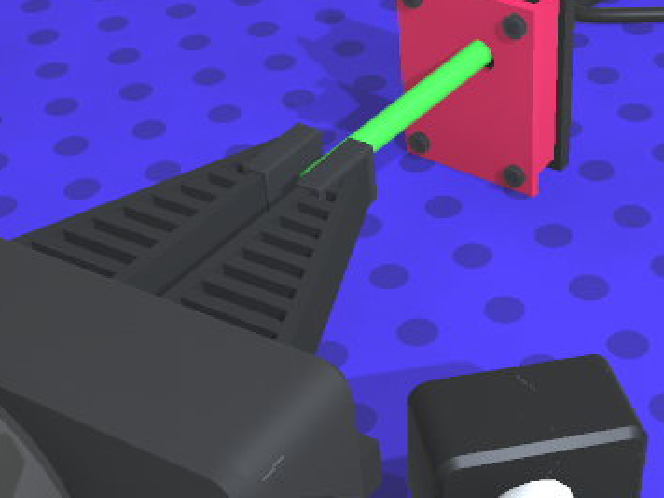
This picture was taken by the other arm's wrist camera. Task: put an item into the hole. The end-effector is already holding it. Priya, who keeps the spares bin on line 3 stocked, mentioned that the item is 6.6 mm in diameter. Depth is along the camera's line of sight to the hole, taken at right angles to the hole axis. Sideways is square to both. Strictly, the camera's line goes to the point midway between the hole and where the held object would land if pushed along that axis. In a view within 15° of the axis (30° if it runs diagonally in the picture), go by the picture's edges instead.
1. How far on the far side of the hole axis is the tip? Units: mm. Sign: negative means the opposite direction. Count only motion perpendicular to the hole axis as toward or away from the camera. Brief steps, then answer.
Tip at (480, 52), hole at (481, 58)
Gap along the axis ≈ 0.5 mm
Pushed straight in, it lands at (481, 51)
Its miss has a component of 4.4 px toward the camera
Scale that way ≈ 2.92 px/mm
Offset = 4.4 / 2.92 = 1.5 mm
Answer: -1.5
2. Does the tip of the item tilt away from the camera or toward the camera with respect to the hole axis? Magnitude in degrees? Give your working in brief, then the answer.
If it were straight, the item would be seen about 44° from end-on
It's seen about 49° from end-on
Its tail end leans 49 - 44 = 5° away from the camera, so its tip points toward the camera
Answer: 5 degrees toward
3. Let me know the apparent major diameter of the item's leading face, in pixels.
27
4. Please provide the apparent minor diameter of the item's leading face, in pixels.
17
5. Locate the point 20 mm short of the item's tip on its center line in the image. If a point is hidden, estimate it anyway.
(430, 91)
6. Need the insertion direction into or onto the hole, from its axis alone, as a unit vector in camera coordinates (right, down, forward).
[0.55, -0.57, 0.61]
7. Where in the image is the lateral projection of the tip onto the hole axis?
(480, 59)
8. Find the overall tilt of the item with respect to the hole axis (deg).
6
